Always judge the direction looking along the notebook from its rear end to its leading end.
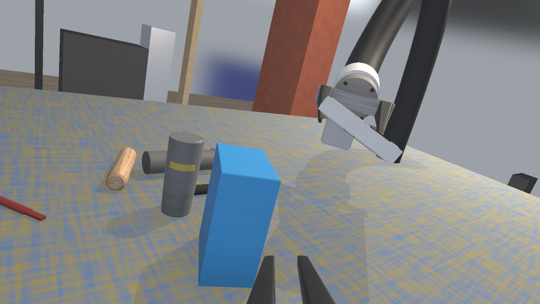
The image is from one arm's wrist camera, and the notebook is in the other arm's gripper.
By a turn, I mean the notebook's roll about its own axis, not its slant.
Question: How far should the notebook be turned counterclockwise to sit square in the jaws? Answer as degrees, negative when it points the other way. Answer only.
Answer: -21.4
